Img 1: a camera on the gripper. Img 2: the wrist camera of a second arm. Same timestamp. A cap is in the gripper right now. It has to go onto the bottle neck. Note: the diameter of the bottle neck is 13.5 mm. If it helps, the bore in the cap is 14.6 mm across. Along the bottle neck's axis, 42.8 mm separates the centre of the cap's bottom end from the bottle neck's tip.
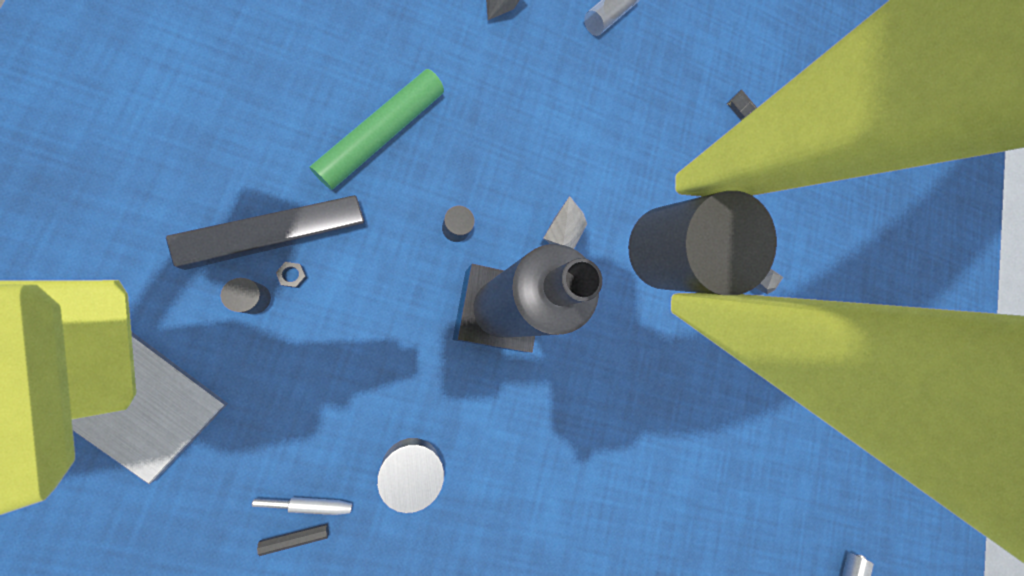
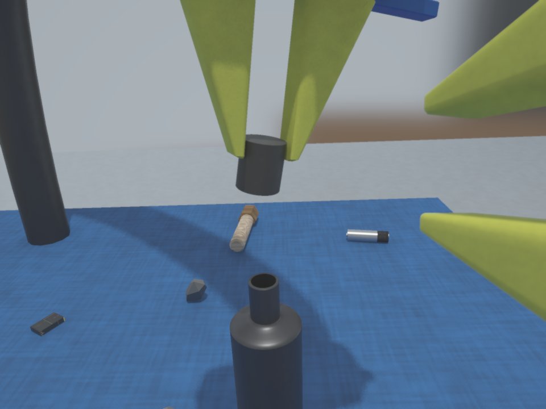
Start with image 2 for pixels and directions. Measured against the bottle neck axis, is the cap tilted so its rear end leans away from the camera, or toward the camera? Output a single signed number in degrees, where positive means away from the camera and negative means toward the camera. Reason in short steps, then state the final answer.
Leading end at (257, 188)
10 mm back along its center line: (260, 163)
If it were straight, that would be at (256, 163)
The difference has a component of 0.1 px away from the camera
At about 0.74 px/mm, that's 0.1 / 0.74 = 0.1 mm
Its rear end leans asin(0.1 / 10) = 1° that way, so its leading end points toward the camera
So: 1

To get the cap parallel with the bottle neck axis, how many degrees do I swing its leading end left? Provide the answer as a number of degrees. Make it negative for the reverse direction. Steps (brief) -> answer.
Leading end at (257, 188)
10 mm back along its center line: (260, 163)
If it were straight, that would be at (256, 163)
The difference has a component of 4.6 px right
At about 2.61 px/mm, that's 4.6 / 2.61 = 1.8 mm
Its rear end leans asin(1.8 / 10) = 10° that way, so its leading end points left
So: -10

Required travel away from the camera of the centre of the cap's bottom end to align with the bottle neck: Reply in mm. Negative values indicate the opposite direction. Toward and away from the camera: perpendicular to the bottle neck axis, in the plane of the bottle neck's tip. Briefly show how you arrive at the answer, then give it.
Image 2: leading end at (257, 188), bottle neck at (263, 280)
Image 1: leading end at (665, 248), bottle neck at (582, 279)
Let g be the gap along the axis, d the offset away from image 2's camera, and s the offset to the right in image 2
s ≈ -0.4 mm
In image 2 it looks 35.8 mm out along the axis: 0.84 g + 0.55 d = 35.8
In image 1 it looks -0.3 mm across the axis (down is positive): 0.54 d + 0.84 s = -0.3
Solving: g = 42.6 mm, d = 0.1 mm
So: -0.1
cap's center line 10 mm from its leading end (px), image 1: (695, 246)
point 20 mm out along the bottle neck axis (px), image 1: (613, 268)
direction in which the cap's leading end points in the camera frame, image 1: [-0.22, -0.05, 0.97]
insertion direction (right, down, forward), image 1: [-0.24, 0.12, 0.96]
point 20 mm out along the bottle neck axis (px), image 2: (261, 239)
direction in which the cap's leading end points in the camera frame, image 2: [-0.14, 0.93, 0.35]
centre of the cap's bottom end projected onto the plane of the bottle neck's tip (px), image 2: (262, 280)
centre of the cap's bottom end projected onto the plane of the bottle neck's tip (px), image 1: (583, 278)

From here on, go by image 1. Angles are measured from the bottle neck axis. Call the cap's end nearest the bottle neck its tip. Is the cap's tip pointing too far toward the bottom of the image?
No

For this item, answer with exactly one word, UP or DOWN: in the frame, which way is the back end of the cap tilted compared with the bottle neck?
DOWN
